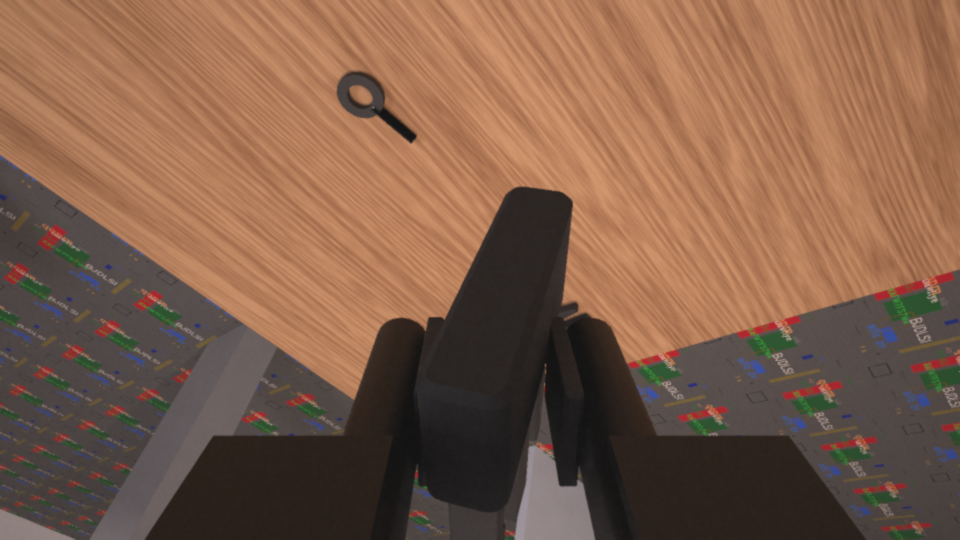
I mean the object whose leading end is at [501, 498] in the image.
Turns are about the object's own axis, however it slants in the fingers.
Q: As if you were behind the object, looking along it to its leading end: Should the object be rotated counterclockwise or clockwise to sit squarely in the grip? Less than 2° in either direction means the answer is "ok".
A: Counterclockwise

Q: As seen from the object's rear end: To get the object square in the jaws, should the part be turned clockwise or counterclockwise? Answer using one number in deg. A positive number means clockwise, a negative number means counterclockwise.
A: -15.5

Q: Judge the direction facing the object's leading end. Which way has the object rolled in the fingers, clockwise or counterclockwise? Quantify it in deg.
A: 15.5° counterclockwise
